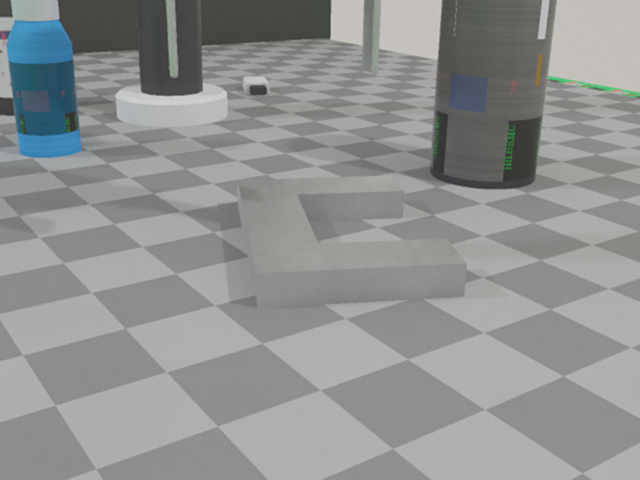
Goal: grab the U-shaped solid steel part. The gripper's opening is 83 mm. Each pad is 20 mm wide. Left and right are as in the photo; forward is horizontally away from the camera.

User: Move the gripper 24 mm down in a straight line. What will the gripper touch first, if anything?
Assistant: Nothing
